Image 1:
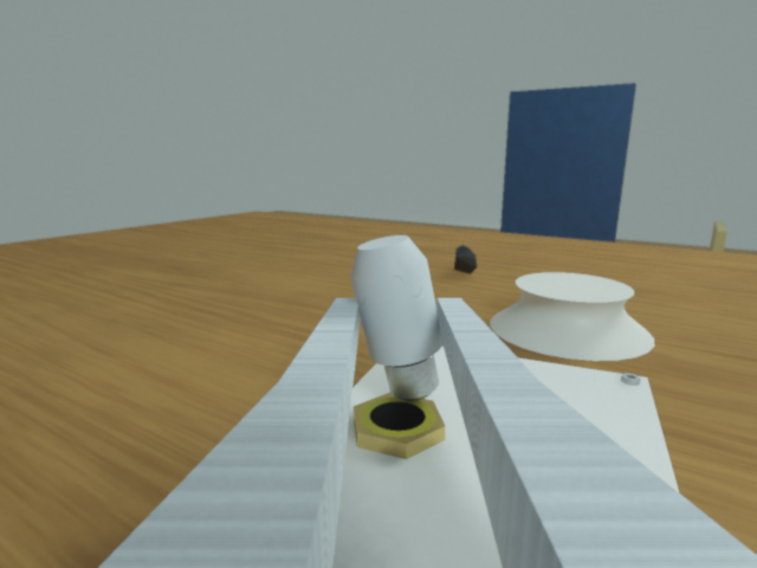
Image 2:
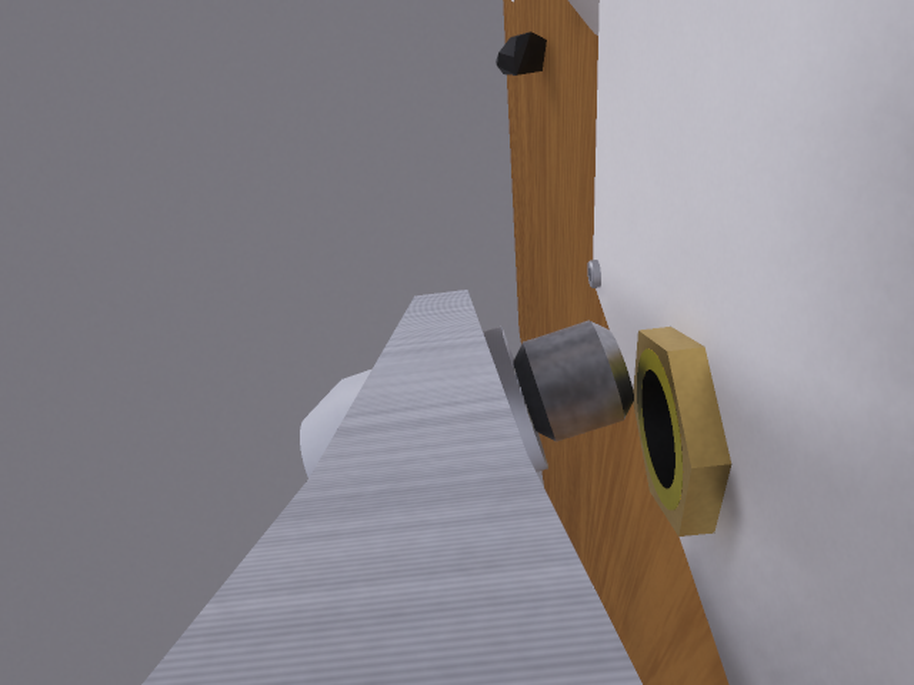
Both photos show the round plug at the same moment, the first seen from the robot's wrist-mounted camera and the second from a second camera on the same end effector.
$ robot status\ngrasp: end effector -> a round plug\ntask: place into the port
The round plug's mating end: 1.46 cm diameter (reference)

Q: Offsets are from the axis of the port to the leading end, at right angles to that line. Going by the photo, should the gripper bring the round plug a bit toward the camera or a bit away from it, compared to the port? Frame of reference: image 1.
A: A bit toward the camera, 9.3 mm.
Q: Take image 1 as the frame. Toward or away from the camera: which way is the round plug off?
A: Away from the camera
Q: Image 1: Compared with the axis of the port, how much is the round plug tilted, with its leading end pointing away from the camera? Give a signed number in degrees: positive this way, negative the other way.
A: 1
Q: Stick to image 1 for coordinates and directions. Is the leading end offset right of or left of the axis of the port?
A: right
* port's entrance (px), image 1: (397, 415)
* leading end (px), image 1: (415, 391)
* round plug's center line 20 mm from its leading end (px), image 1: (401, 328)
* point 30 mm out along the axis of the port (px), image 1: (398, 311)
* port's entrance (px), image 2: (657, 428)
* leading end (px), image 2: (621, 365)
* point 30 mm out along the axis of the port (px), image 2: (425, 453)
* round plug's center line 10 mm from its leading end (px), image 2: (551, 387)
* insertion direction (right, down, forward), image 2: [0.99, -0.12, -0.04]
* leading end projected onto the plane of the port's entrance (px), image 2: (638, 363)
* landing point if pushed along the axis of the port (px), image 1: (415, 399)
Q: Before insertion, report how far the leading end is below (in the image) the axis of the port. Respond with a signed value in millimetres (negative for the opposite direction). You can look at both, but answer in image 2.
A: -8.8
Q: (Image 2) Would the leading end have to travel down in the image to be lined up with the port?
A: yes
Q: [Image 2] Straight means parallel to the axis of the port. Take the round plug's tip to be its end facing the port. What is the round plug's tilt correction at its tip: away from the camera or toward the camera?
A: The tip needs 5° away from the camera.
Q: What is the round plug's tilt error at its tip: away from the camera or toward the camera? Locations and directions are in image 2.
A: The tip is off by 5° toward the camera.
